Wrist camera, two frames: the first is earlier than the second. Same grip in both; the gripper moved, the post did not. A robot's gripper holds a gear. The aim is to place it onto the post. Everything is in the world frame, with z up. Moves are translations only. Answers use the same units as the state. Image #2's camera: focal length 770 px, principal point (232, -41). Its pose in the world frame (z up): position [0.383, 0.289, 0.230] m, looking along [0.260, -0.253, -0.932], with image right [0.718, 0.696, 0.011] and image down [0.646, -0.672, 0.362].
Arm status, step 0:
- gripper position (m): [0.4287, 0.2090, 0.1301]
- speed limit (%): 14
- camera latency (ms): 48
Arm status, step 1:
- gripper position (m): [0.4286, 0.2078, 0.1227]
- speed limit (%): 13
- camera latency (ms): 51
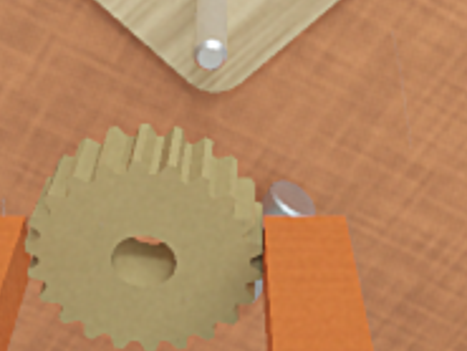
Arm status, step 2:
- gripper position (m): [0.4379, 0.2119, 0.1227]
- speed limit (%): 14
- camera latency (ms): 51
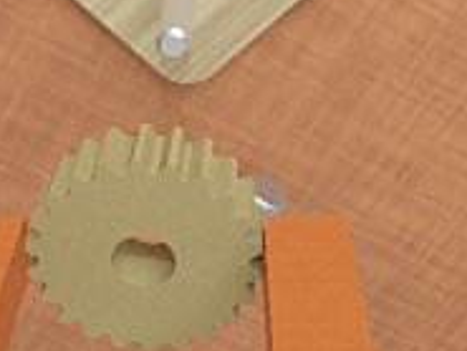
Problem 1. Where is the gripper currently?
[0.4379, 0.2119, 0.1227]
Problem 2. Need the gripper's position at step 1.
[0.4286, 0.2078, 0.1227]
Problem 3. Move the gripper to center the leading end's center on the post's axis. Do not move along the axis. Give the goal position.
[0.4368, 0.2131, 0.1227]
